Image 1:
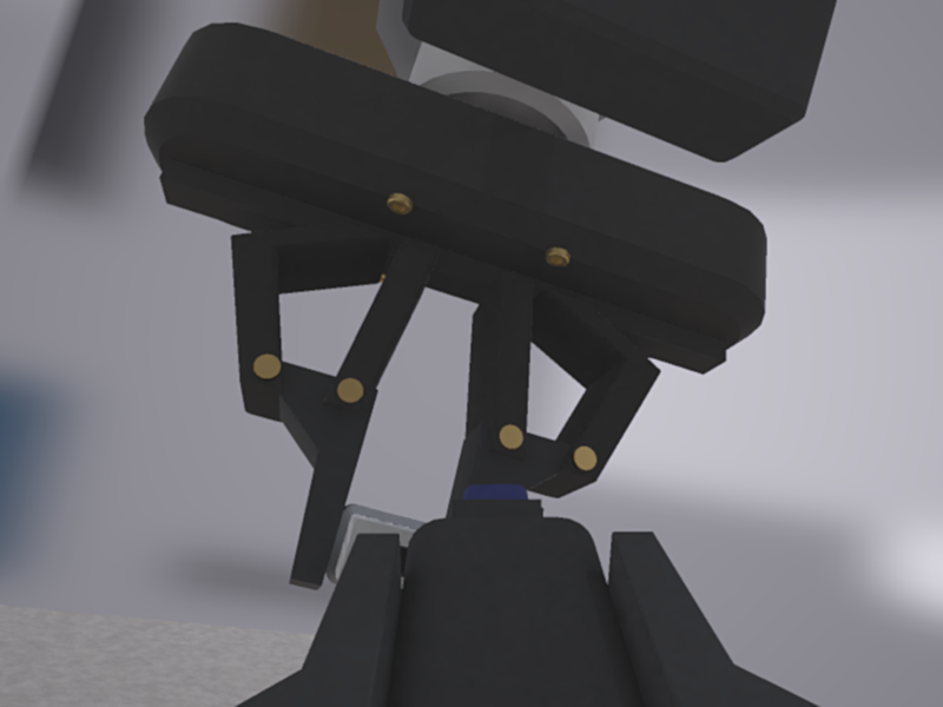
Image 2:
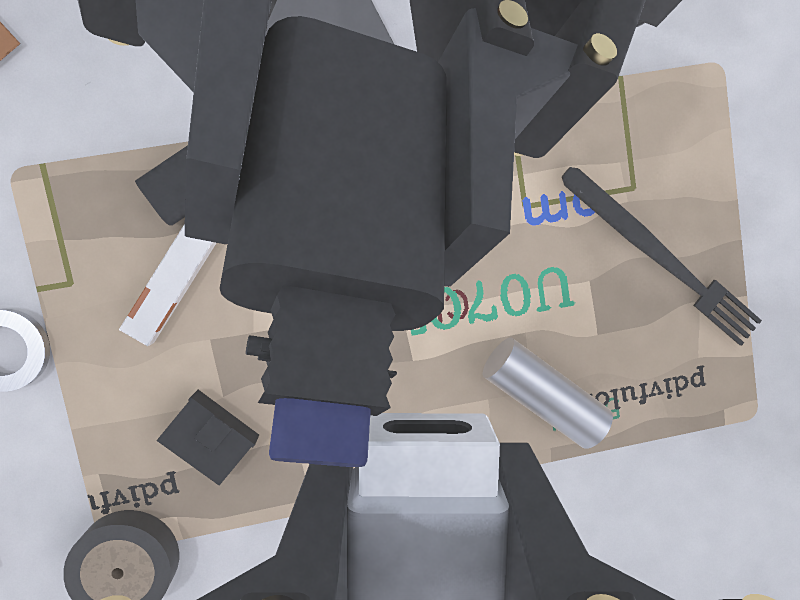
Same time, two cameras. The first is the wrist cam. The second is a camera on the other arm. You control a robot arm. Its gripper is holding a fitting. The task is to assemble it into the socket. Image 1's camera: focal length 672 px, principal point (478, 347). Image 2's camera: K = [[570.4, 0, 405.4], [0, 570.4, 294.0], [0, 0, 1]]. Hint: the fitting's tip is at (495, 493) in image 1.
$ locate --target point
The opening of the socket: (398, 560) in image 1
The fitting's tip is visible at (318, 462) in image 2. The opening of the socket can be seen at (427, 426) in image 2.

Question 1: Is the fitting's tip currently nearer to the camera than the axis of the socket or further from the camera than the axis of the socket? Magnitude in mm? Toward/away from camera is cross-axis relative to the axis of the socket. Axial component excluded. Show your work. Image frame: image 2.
Leading end at (318, 462), socket at (427, 426)
Gap along the axis ≈ 1.7 mm
Pushed straight in, it lands at (318, 477)
Its miss has a component of 49.9 px nearer to the camera
Scale that way ≈ 3.56 px/mm
Offset = 49.9 / 3.56 = 14.0 mm
Answer: Nearer, 14.0 mm

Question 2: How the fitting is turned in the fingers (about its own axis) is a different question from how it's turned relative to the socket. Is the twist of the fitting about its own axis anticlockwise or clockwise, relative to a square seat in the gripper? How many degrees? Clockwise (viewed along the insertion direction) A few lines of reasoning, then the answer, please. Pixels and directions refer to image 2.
Across its leading end, its midline runs from (271, 458) to (363, 466)
Square in the fingers, that would run from (271, 458) to (363, 466)
So it's rolled about 0°
Answer: 0°

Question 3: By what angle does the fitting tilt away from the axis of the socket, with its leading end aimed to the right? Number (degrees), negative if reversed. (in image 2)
-3

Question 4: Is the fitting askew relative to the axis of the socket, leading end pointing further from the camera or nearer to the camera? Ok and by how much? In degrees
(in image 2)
Nearer, 33°

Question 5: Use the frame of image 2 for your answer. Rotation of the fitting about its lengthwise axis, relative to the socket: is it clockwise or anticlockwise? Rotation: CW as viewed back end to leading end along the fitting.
Anticlockwise

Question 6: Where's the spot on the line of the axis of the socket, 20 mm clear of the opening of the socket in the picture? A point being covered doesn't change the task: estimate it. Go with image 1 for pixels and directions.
(414, 574)

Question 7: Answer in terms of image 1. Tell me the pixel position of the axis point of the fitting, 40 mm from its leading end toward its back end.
(510, 680)

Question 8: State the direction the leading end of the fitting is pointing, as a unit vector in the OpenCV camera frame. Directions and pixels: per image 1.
[-0.02, -0.32, 0.95]

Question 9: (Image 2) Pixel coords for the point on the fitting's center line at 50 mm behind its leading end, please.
(352, 99)

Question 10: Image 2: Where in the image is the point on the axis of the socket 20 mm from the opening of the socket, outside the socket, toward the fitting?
(430, 278)

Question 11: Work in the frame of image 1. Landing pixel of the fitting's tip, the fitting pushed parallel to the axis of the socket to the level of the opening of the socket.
(492, 493)
